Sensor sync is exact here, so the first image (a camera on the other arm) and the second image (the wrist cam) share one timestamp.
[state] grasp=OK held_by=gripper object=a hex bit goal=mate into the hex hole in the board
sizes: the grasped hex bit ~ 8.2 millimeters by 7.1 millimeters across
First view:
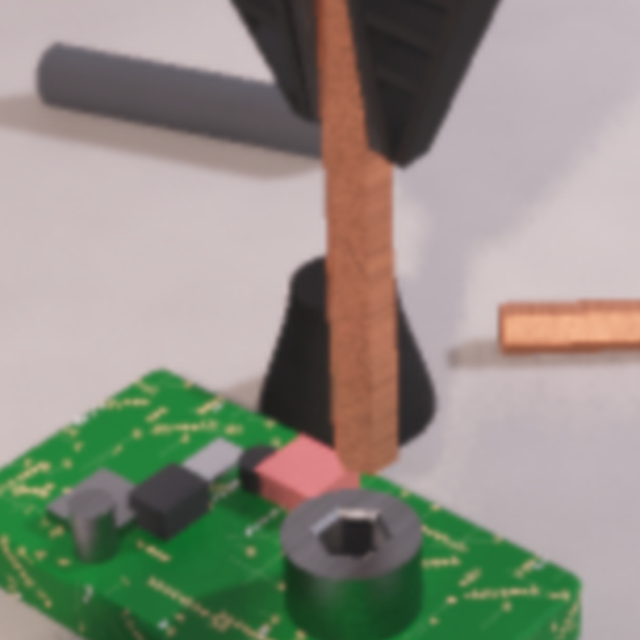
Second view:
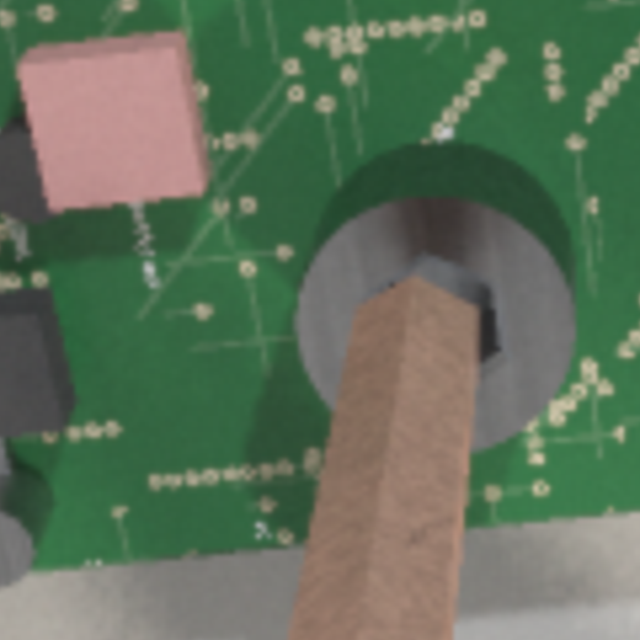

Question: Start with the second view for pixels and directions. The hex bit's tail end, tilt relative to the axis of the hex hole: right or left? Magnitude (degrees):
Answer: 0 degrees
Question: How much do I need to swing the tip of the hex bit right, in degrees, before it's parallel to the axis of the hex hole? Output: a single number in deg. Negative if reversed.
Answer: 0
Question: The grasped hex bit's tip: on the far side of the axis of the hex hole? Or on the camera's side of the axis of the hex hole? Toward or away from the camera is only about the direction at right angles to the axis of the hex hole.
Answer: Camera's side
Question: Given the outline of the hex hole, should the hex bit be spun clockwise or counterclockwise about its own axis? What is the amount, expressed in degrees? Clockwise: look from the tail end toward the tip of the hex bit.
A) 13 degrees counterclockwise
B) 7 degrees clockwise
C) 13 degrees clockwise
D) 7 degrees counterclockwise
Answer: D
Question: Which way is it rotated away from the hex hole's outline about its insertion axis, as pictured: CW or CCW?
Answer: CW
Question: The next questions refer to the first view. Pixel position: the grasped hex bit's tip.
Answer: (366, 458)
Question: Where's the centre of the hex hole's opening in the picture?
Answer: (351, 532)
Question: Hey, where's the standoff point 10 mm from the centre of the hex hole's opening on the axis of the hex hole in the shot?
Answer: (349, 468)
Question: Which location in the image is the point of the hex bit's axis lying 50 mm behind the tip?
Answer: (355, 93)
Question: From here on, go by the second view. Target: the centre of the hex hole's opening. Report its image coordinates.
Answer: (435, 329)
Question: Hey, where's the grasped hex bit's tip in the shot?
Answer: (417, 336)
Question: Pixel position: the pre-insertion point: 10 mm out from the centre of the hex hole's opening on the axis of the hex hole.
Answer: (427, 393)
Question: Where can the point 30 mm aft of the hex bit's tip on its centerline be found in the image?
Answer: (383, 571)
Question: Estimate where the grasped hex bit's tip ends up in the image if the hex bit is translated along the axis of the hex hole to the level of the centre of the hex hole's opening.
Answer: (425, 278)
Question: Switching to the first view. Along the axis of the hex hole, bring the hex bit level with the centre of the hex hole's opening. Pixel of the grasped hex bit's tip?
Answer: (368, 518)
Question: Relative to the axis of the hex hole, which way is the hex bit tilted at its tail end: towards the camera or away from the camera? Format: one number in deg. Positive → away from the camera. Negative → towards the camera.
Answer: 0
